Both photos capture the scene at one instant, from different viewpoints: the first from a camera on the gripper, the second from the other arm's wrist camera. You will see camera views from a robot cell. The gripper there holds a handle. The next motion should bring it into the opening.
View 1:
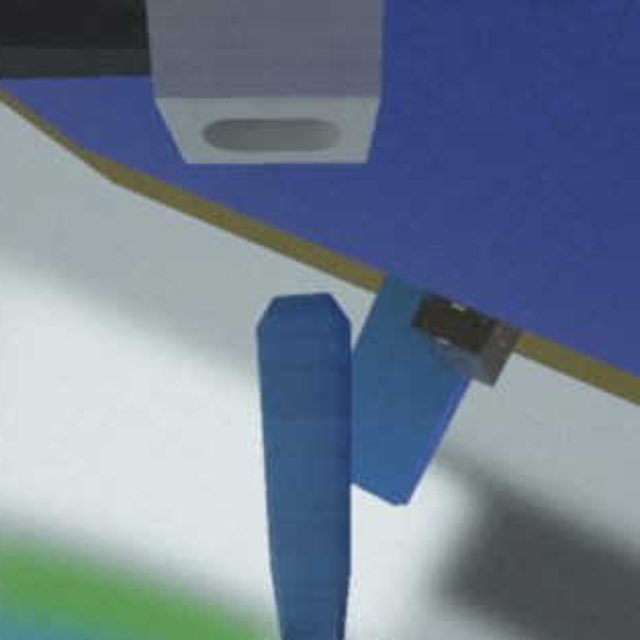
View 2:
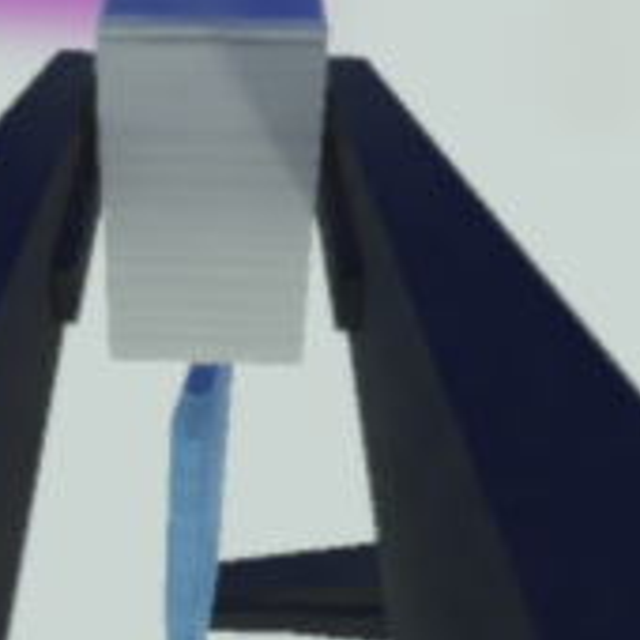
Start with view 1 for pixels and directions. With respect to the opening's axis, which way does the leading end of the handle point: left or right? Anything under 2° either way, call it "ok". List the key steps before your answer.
Leading end at [301, 295]
50 mm back along its center line: [311, 602]
If it were straight, that would be at [305, 604]
The difference has a component of 6.3 px right
At about 5.42 px/mm, that's 6.3 / 5.42 = 1.2 mm
Its tail end leans asin(1.2 / 50) = 1° that way, so its leading end points left
So: ok
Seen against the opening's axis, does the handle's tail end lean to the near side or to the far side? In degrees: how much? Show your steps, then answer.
If it were straight, the handle would be seen about 80° from end-on
It's seen about 81° from end-on
Its tail end leans 81 - 80 = 1° to the far side, so its leading end points to the near side
So: Far side, 1°
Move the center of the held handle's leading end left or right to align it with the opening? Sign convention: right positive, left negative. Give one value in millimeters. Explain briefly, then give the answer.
Leading end at [301, 295], opening at [272, 136]
Gap along the axis ≈ 20.0 mm
Pushed straight in, it lands at [300, 136]
Its miss has a component of 27.8 px right
Scale that way ≈ 7.06 px/mm
Offset = 27.8 / 7.06 = 3.9 mm
So: -3.9
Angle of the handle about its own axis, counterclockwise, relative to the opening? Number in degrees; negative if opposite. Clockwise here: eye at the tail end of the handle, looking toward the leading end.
14
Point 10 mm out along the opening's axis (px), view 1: [274, 219]
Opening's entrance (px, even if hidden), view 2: [207, 262]
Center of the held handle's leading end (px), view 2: [204, 366]
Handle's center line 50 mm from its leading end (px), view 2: [191, 606]
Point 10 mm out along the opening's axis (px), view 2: [205, 330]
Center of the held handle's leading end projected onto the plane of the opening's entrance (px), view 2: [207, 238]
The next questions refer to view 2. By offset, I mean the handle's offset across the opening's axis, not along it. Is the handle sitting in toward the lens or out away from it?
out
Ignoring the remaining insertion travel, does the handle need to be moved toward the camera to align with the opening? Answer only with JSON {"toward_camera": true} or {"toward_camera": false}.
{"toward_camera": true}
